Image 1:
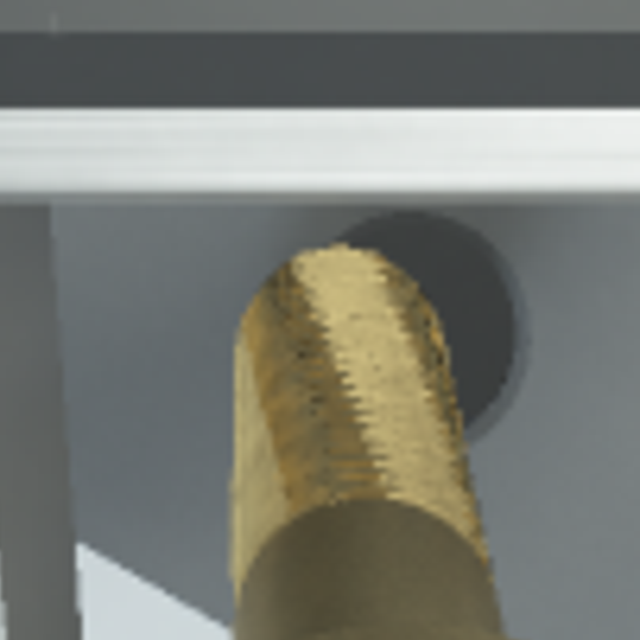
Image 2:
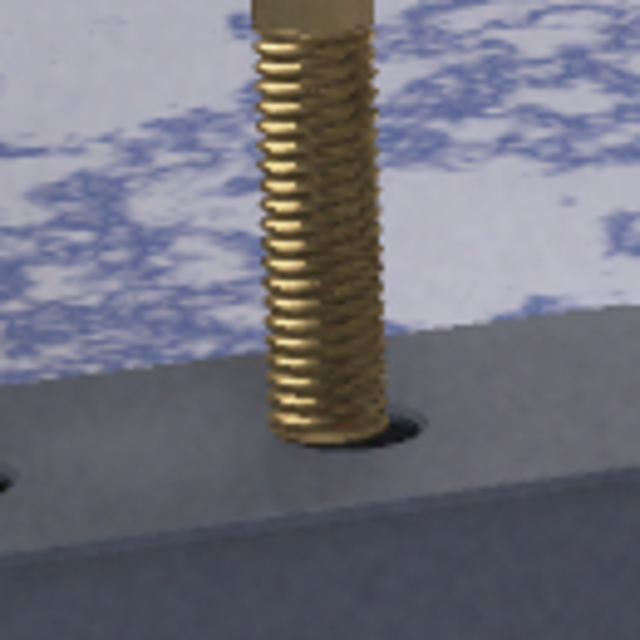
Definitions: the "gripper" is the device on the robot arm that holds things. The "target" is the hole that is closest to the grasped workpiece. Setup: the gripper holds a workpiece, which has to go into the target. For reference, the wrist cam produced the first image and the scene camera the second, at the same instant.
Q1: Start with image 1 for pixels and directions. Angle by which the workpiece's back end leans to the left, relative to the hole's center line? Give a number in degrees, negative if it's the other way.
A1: -3

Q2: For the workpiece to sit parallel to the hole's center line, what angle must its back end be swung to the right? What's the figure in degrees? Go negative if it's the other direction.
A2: -3
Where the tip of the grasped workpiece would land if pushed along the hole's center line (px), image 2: (329,439)
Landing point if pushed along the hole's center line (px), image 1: (339,348)
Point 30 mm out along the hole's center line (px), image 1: (411,477)

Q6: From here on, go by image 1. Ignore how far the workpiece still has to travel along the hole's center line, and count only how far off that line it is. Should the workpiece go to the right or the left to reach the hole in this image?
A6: The right

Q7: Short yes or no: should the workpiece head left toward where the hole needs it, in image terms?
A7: No
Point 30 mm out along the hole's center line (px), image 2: (341,205)
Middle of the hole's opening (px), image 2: (357,426)
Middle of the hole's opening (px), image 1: (410,341)
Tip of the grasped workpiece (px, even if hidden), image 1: (339,354)
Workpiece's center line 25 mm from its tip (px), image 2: (321,241)
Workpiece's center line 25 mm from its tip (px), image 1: (350,465)

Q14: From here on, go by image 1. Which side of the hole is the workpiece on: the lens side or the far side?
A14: the far side

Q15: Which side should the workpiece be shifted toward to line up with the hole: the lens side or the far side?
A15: the lens side
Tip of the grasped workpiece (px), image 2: (328,428)

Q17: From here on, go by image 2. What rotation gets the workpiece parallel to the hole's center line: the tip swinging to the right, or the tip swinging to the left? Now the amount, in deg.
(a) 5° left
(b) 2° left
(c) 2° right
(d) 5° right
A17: c

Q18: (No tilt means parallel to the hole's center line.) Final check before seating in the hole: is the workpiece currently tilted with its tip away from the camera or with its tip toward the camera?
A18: It is tilted with its tip 2° toward the camera.
